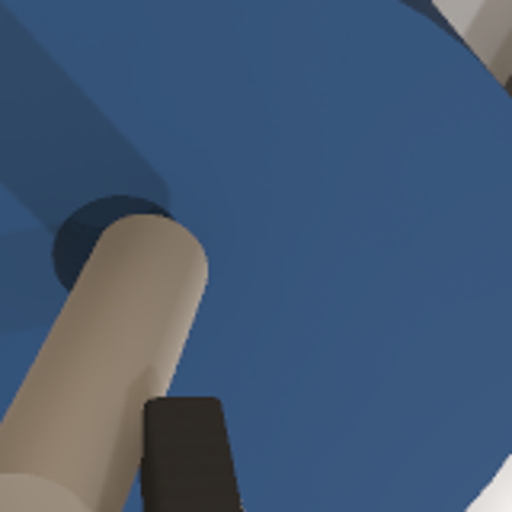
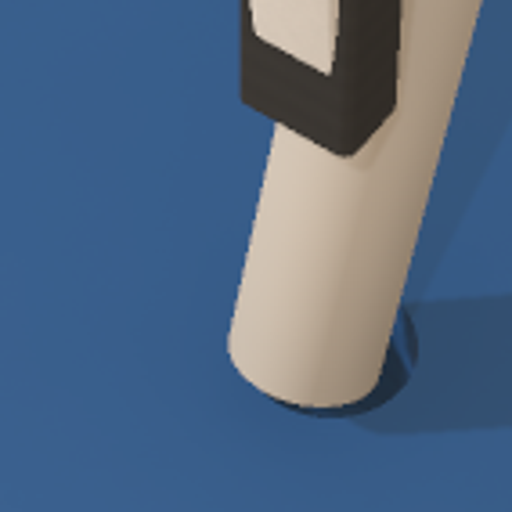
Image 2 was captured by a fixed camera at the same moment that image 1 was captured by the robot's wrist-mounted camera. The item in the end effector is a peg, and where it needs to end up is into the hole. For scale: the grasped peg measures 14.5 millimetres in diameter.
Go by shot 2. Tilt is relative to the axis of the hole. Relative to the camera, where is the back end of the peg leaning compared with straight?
Away from the camera
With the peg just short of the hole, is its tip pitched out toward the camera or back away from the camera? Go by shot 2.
Out toward the camera
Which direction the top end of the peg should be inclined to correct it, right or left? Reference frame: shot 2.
It should be inclined to the left.
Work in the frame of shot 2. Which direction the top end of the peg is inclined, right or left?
It is inclined to the right.
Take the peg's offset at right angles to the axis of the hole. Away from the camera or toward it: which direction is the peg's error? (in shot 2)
Toward the camera.
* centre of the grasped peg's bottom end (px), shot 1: (150, 265)
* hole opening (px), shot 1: (118, 254)
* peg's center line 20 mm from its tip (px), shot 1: (111, 353)
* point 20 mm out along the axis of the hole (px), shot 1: (132, 345)
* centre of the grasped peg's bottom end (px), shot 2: (304, 355)
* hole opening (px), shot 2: (330, 345)
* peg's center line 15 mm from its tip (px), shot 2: (336, 227)
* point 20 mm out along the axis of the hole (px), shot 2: (332, 210)
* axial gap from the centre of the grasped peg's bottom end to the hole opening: 0.0024 m
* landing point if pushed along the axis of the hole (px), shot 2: (304, 370)
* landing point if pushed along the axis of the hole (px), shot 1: (148, 255)
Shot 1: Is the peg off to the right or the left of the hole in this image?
The right
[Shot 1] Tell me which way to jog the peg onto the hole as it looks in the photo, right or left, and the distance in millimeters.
Left, 3.7 millimeters
